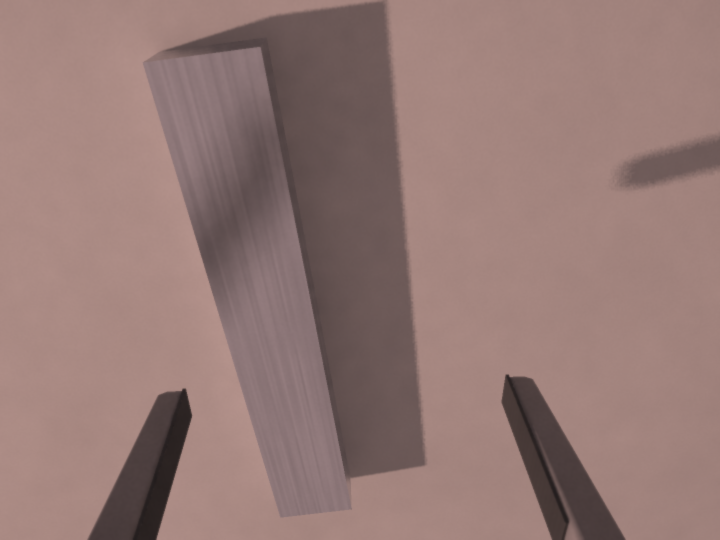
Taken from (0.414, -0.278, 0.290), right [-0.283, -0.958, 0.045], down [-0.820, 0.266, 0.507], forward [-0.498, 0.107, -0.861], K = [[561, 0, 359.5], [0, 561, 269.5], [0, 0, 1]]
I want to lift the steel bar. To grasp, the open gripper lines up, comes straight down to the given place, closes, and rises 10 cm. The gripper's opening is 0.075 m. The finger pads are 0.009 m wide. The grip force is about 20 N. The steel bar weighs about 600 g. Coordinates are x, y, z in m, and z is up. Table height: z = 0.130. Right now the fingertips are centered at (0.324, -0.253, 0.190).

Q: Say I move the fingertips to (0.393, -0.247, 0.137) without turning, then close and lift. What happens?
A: It swings in the fingers, since they grip too far from its center of mass.

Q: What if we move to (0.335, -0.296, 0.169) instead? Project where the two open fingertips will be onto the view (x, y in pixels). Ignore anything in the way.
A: (346, 269) and (642, 258)
